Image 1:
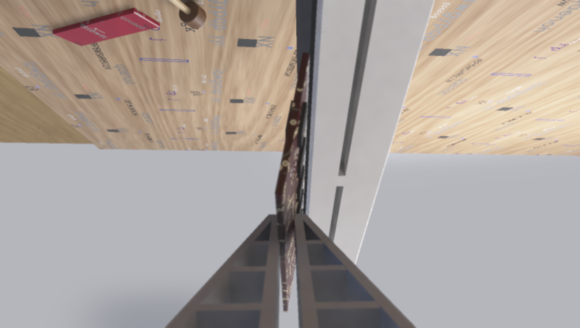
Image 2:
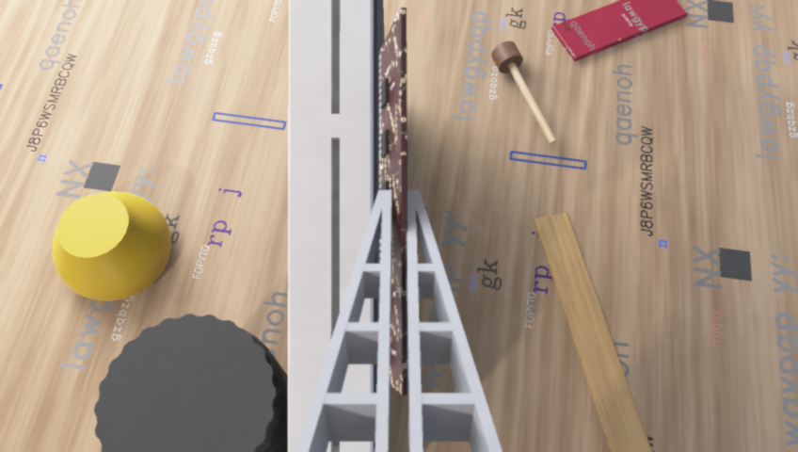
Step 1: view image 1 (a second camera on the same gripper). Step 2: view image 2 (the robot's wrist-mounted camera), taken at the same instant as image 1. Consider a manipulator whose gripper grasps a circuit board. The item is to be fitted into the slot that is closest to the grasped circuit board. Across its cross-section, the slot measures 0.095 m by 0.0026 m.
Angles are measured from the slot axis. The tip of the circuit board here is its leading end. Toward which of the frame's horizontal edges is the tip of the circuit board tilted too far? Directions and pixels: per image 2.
Toward the bottom edge
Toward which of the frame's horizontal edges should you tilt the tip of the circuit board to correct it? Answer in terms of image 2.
Toward the top edge
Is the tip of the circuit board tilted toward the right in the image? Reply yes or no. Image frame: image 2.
no
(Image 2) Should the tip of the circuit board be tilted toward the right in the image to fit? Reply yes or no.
yes
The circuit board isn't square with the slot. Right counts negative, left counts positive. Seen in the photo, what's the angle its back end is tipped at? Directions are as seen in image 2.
-10.2°
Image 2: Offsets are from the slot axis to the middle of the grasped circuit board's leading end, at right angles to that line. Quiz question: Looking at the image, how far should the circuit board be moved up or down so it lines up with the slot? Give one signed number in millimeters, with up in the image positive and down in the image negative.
-24.9 mm
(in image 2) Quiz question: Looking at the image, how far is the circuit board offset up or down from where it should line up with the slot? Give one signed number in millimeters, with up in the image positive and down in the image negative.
+24.9 mm
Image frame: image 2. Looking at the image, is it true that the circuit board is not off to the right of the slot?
No
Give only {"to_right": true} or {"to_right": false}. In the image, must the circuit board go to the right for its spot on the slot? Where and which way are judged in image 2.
{"to_right": false}
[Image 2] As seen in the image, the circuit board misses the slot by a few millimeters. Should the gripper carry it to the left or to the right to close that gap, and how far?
To the left, 14.3 mm
